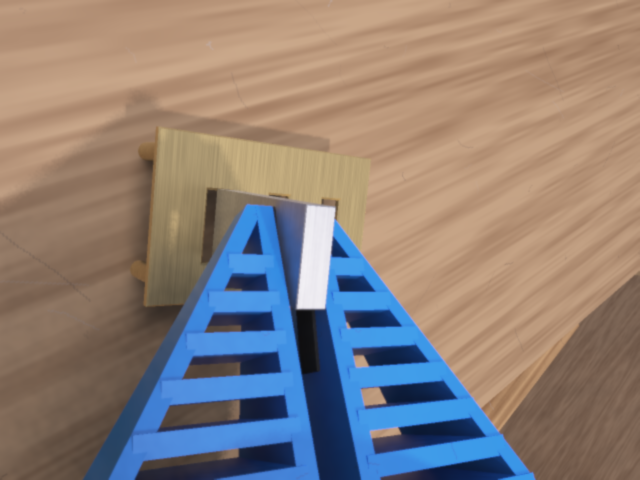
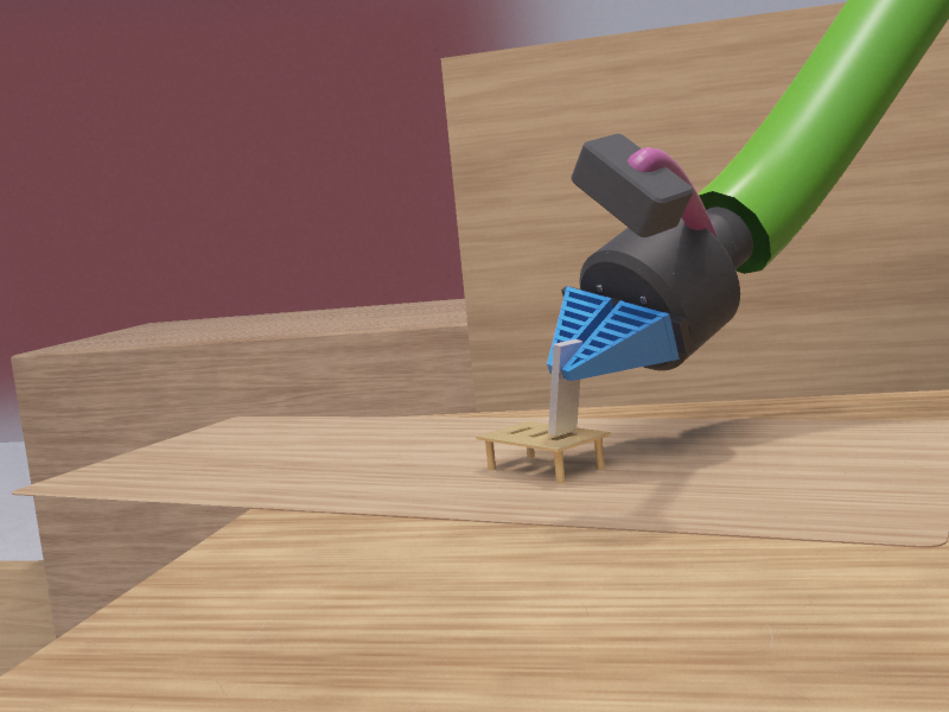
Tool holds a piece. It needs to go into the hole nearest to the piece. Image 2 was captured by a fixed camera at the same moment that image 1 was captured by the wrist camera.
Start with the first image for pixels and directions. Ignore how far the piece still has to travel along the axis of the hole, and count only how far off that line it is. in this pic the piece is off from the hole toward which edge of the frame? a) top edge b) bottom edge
a
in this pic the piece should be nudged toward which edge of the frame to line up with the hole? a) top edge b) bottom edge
b
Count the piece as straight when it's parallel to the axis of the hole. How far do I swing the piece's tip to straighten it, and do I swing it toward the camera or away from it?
11°, toward the camera
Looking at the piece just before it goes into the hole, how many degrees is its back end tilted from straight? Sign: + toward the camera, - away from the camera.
+11°
